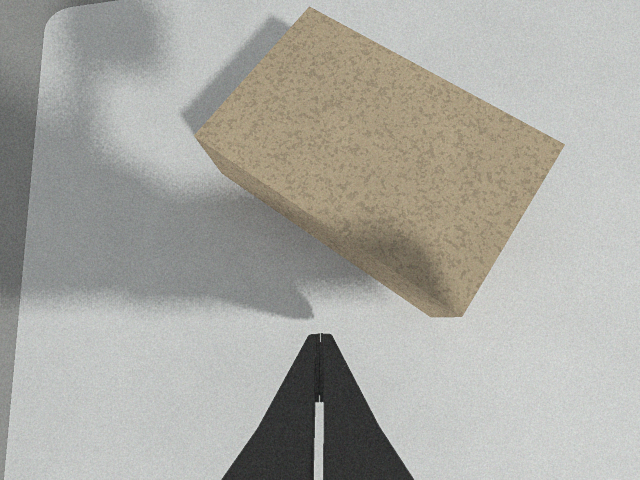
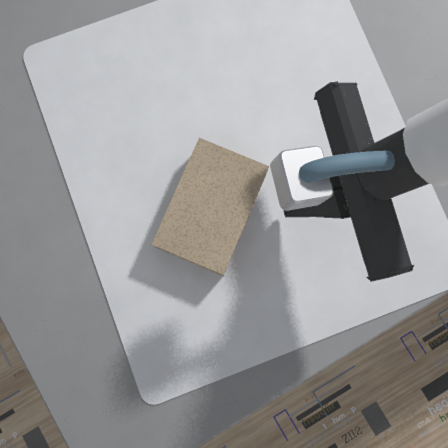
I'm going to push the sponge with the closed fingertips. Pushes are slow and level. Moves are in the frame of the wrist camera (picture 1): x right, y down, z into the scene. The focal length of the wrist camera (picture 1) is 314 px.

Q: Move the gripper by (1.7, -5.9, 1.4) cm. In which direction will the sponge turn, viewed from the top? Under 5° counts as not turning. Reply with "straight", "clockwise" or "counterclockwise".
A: straight

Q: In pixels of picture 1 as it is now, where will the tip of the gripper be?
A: (361, 183)

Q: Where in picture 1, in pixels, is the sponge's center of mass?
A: (369, 161)

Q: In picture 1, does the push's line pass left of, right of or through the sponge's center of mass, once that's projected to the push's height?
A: Through it
